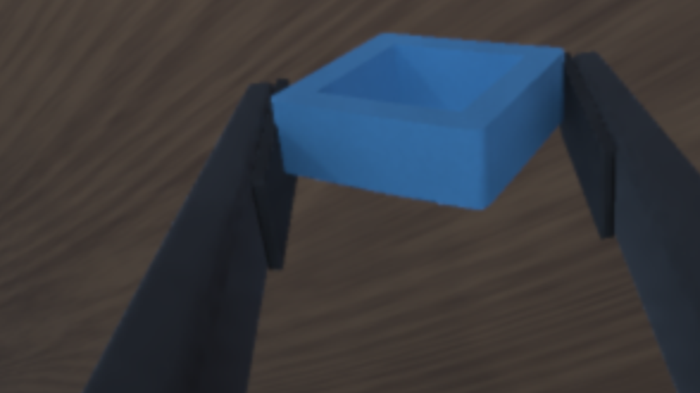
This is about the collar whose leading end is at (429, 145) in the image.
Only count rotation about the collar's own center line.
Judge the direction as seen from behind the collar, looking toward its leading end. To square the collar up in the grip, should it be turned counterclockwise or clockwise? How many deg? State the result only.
29 deg counterclockwise

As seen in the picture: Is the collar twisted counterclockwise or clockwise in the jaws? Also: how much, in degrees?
29 deg clockwise

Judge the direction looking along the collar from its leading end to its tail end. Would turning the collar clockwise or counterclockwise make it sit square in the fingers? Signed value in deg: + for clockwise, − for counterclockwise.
29
